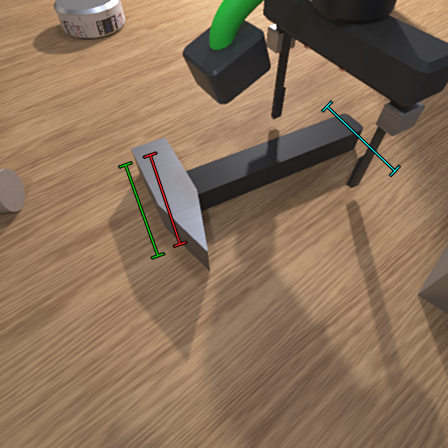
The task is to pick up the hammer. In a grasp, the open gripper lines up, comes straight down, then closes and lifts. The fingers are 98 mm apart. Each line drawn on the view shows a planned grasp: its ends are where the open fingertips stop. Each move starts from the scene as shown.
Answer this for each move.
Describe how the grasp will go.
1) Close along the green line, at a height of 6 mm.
The fingers miss it, and close on air.
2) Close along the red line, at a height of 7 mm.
A finger hits the hammer on the way in.
